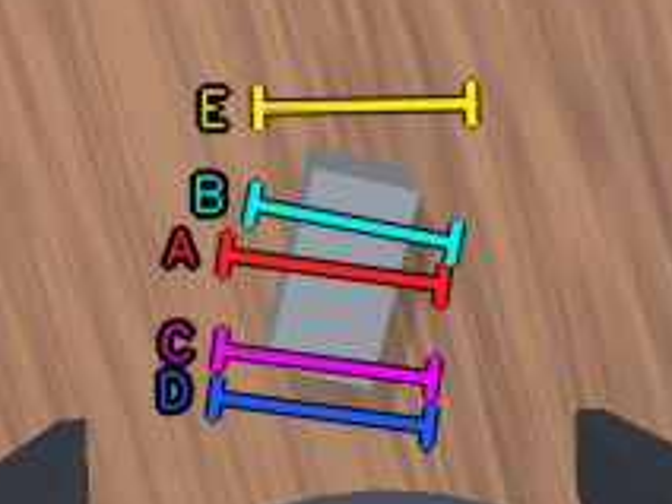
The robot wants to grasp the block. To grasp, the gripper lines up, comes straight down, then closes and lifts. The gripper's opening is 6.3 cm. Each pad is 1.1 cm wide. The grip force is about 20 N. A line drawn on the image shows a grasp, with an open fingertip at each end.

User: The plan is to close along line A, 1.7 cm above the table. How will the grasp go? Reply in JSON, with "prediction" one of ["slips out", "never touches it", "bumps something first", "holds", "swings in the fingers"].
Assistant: {"prediction": "holds"}
